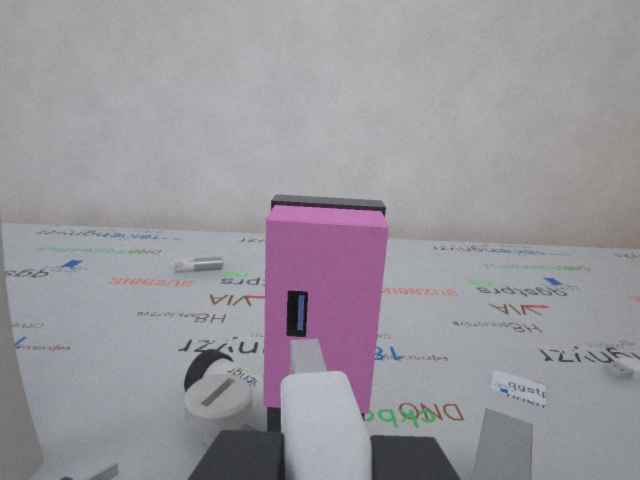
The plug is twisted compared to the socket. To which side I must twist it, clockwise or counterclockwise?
Clockwise

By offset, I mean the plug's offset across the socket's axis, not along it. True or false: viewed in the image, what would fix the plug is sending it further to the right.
False

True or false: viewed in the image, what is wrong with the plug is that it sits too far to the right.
True

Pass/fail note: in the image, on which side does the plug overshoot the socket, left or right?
Right

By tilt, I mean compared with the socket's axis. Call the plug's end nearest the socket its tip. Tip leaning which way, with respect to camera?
Away from the camera.

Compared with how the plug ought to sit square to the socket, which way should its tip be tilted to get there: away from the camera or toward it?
Toward it

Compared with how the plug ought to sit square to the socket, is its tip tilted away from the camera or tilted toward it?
Away from the camera

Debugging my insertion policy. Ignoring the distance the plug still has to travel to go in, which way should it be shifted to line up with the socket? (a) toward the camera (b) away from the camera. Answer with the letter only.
b

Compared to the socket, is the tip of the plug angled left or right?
Left.

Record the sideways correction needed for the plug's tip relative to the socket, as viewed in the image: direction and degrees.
Right, 9.8°

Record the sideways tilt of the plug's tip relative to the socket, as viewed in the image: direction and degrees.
Left, 9.8°
